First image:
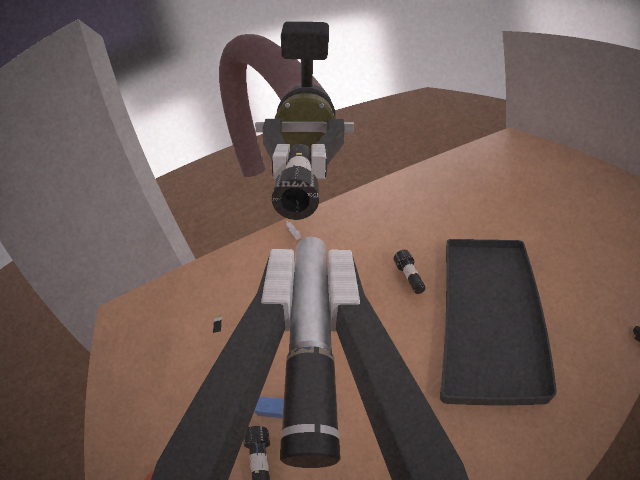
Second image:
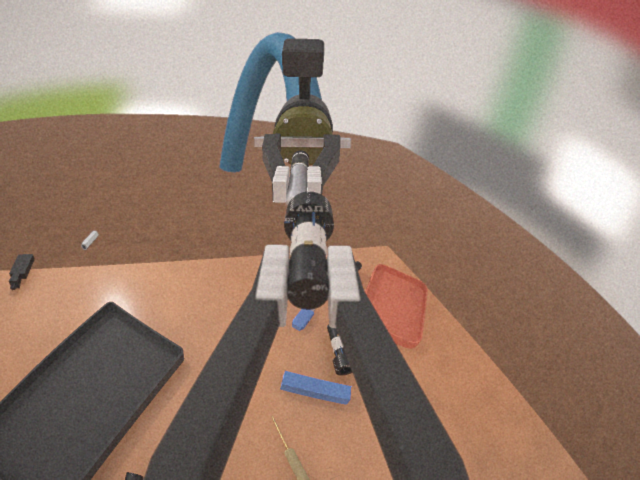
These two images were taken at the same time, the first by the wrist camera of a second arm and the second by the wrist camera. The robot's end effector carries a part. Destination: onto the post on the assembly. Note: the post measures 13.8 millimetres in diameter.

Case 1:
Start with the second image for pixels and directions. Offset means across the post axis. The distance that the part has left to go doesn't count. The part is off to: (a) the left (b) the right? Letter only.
b
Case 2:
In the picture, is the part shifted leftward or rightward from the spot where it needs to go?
It's shifted rightward.
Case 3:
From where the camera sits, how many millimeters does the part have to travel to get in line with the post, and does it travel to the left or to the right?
8 mm, to the left
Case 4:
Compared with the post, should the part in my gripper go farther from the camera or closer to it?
It should go farther from the camera.
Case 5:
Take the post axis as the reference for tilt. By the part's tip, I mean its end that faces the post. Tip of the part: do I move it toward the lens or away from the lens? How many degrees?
Toward the lens, 3°
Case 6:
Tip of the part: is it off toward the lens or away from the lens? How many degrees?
Away from the lens, 3°
